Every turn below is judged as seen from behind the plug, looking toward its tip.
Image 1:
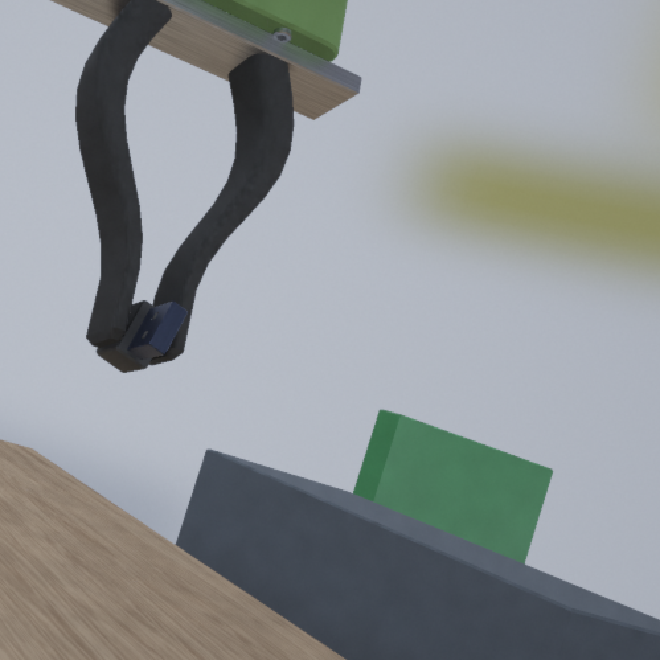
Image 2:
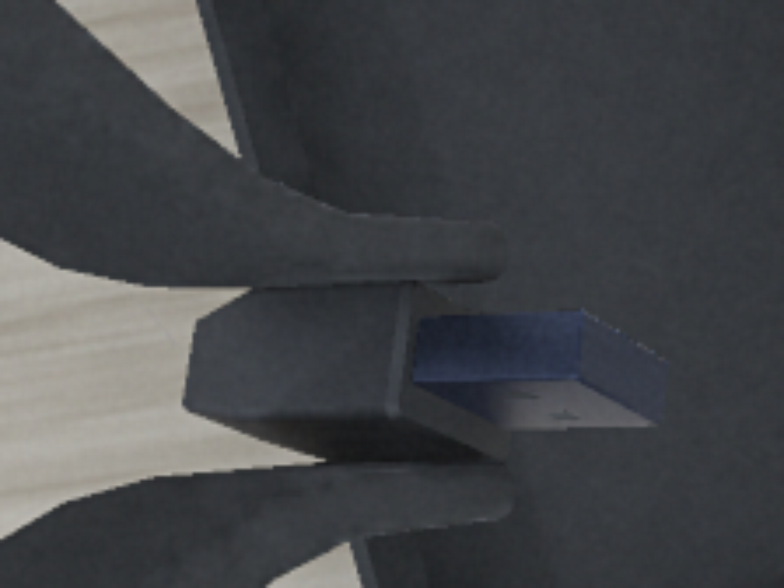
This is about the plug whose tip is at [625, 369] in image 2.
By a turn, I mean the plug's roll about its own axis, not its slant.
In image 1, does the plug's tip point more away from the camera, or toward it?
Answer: Toward

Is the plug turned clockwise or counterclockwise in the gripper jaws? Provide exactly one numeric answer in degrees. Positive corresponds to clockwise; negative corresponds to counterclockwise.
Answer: -16
